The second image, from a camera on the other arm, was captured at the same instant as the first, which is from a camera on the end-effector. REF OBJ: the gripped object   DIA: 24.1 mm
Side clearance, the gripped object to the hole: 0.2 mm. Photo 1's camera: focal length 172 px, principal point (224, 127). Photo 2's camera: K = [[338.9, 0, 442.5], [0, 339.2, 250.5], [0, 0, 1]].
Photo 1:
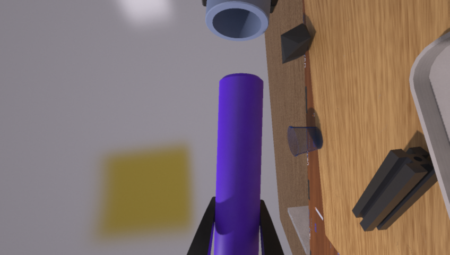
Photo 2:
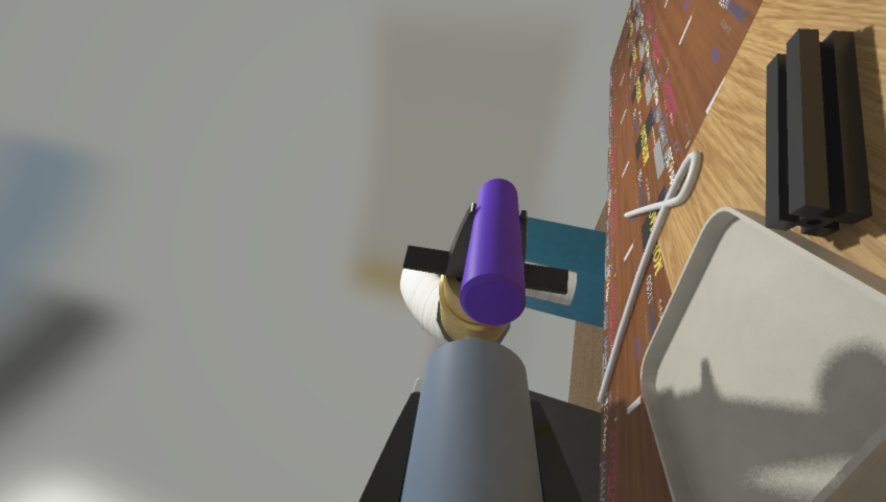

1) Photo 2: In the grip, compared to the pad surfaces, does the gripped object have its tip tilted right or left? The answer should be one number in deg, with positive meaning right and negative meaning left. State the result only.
0.0

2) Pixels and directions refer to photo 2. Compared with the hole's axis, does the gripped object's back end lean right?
Yes

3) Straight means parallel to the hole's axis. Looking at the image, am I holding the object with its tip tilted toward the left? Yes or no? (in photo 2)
Yes

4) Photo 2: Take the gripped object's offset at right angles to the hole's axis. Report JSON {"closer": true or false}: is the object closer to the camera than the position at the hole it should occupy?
{"closer": true}

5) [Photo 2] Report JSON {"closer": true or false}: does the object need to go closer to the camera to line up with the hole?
{"closer": false}

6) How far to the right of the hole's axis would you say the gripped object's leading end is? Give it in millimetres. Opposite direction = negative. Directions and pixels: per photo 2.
5.7
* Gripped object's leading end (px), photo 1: (241, 79)
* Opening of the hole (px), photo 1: (236, 25)
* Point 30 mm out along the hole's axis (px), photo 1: (231, 84)
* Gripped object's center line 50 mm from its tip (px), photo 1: (238, 170)
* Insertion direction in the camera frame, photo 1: [0.09, -1.00, 0.01]
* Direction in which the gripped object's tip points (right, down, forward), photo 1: [0.03, -1.00, 0.01]
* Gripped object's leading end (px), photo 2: (492, 304)
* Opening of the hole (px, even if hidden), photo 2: (475, 374)
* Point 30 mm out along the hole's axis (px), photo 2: (476, 310)
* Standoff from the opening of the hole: 24.2 mm
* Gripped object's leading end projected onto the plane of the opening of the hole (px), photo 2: (493, 356)
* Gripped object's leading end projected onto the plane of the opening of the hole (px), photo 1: (244, 35)

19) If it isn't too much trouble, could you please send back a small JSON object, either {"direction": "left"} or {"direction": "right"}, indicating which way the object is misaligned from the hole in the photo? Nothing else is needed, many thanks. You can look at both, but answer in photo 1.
{"direction": "right"}

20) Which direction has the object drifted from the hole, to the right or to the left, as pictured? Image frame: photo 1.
It has drifted to the right.
